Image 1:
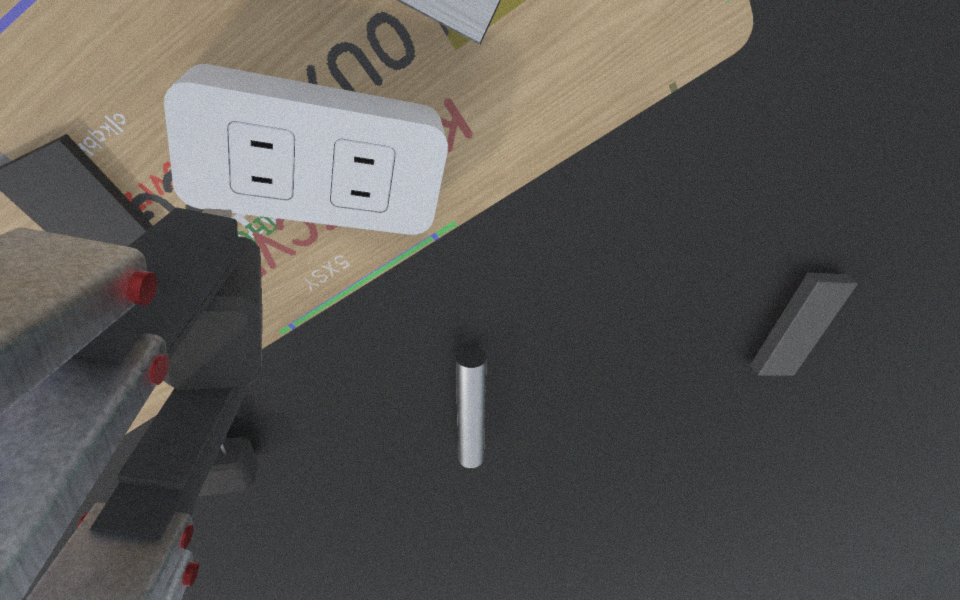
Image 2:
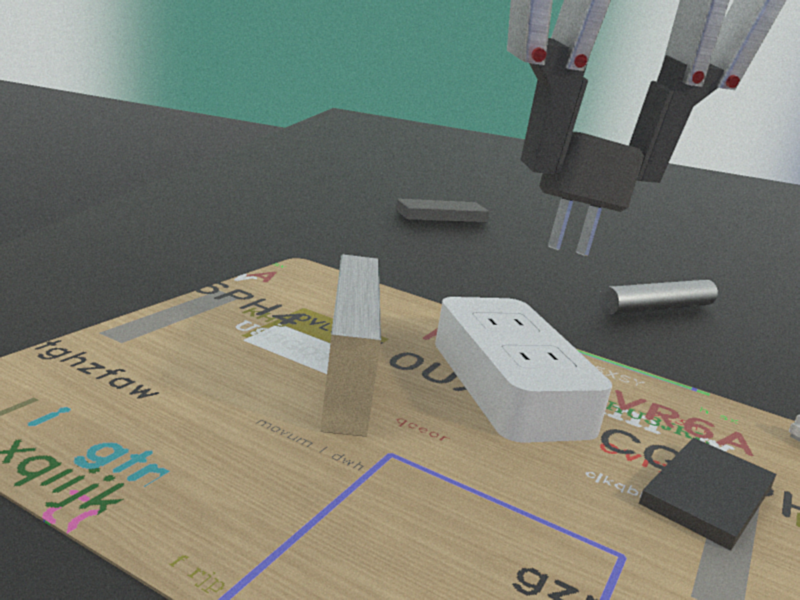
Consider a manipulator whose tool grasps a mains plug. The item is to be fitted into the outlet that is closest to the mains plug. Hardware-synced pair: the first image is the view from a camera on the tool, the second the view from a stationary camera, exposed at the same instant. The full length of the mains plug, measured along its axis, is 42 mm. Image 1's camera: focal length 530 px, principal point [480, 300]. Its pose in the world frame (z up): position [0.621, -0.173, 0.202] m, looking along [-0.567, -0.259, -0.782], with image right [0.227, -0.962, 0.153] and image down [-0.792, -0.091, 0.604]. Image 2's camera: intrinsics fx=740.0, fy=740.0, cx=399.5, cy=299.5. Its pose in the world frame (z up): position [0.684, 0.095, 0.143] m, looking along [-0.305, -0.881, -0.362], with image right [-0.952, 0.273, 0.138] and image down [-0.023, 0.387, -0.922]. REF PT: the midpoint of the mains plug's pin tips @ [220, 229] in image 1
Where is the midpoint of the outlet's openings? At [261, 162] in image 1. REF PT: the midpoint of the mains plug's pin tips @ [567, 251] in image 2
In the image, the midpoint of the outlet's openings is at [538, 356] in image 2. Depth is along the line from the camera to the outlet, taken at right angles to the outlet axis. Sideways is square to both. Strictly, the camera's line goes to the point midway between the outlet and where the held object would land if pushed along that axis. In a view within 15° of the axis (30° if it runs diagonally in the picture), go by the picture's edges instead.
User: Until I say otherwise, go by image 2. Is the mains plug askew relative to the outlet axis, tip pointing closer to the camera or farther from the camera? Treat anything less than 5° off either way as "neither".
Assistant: Closer

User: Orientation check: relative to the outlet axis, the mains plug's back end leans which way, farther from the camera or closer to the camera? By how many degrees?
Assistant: 11° farther

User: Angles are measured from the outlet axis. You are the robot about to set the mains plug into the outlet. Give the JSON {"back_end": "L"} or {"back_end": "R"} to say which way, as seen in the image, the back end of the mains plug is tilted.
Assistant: {"back_end": "R"}

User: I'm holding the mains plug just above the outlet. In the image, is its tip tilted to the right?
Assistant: No

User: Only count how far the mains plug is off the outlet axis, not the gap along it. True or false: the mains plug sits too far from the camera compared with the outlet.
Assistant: False

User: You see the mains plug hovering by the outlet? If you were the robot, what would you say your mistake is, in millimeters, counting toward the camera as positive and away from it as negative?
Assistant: +3 mm

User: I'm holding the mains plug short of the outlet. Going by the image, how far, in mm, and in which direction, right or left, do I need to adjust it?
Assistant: 2 mm, left
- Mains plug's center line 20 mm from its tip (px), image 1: [215, 281]
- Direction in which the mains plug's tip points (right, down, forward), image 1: [-0.25, -0.72, 0.65]
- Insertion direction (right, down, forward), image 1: [-0.15, -0.60, 0.78]
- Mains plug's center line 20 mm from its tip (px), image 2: [582, 199]
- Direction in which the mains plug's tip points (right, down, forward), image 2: [-0.23, 0.95, 0.18]
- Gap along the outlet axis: 4.6 cm
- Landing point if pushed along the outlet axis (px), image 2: [542, 359]
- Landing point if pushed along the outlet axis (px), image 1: [251, 161]

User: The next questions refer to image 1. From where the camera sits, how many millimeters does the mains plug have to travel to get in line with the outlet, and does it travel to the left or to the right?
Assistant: 3 mm, to the right

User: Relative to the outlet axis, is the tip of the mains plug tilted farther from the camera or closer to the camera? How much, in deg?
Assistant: 5° closer

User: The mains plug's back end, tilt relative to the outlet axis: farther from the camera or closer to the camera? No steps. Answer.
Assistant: Farther
